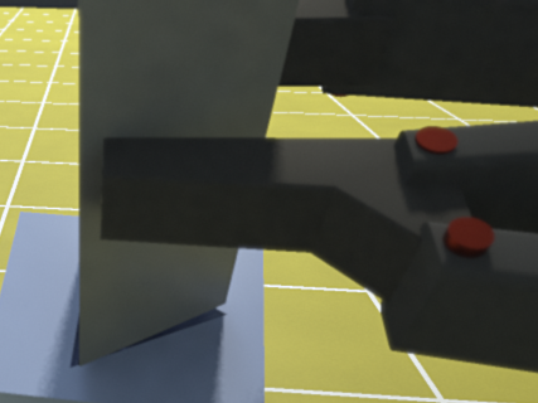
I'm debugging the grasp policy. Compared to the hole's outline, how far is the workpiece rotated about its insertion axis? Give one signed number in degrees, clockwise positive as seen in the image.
-6°
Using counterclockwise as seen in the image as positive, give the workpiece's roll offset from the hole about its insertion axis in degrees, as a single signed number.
6
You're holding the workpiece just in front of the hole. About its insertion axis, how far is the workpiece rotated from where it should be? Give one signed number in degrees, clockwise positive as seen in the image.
-6°
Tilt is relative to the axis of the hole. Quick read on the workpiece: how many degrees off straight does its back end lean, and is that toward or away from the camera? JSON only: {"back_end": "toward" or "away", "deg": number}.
{"back_end": "away", "deg": 2}
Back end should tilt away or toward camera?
toward
